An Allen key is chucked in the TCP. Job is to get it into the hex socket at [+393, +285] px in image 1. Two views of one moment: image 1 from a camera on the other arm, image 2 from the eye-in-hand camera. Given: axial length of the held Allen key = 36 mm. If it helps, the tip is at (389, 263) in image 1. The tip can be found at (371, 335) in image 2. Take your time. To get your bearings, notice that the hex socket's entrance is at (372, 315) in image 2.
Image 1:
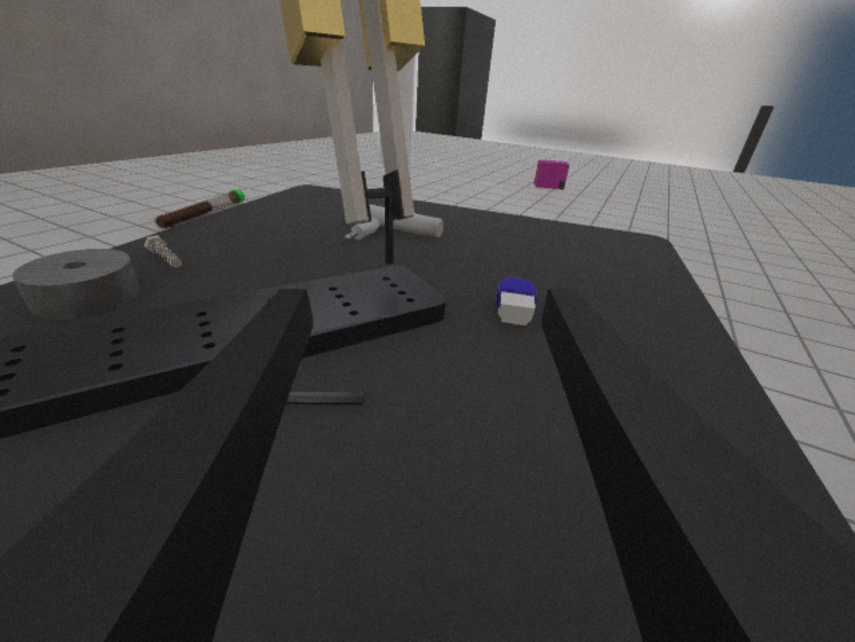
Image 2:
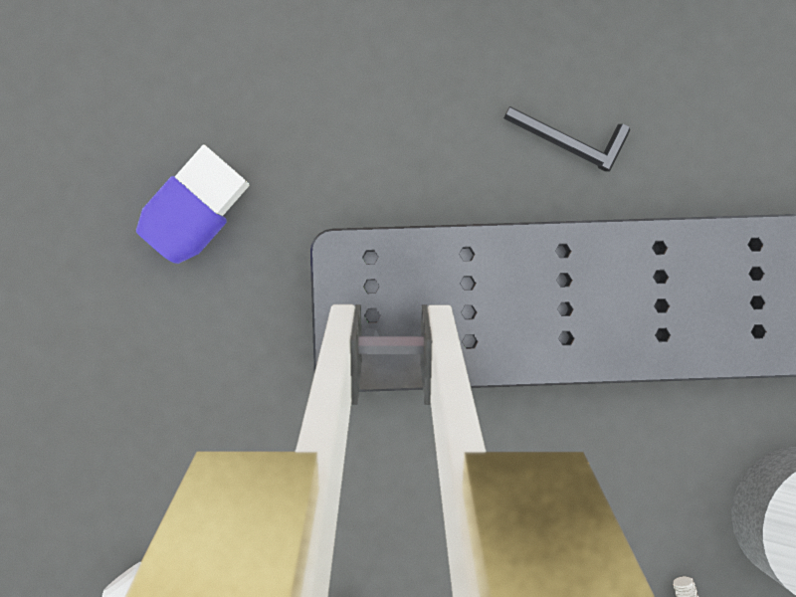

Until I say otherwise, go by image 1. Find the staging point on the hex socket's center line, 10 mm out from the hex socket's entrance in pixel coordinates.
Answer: (394, 266)

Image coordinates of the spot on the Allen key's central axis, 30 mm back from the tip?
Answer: (389, 201)

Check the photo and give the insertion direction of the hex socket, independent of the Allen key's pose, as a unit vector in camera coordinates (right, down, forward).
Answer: [-0.06, 0.86, 0.51]

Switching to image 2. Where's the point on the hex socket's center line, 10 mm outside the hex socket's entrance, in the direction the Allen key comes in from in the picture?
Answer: (371, 316)

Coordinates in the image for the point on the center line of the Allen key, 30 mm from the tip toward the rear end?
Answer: (369, 343)

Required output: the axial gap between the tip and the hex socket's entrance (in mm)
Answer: 9.7 mm

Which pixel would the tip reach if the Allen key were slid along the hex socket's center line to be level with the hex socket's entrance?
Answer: (372, 333)

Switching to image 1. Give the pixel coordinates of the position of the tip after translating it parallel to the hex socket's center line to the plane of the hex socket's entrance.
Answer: (389, 281)

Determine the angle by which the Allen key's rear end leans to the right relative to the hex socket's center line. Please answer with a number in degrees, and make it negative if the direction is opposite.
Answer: -1

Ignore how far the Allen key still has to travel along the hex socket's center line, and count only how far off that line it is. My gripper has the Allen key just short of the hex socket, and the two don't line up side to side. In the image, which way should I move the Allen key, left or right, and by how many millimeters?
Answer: Right, 2.2 mm

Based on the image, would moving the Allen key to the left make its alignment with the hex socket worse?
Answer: Yes

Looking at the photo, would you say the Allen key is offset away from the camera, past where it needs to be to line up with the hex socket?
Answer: Yes
